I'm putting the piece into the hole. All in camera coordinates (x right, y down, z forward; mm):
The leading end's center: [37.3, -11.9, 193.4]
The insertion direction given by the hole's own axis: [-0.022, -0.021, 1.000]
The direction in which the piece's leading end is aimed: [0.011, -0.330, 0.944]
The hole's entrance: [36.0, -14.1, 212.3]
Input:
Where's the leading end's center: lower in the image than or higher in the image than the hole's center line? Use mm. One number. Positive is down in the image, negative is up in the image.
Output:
2
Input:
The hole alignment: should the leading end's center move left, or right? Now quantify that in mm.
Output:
left, 1 mm
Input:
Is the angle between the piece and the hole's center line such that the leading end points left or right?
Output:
right
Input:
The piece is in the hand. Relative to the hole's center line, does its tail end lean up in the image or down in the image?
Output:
down
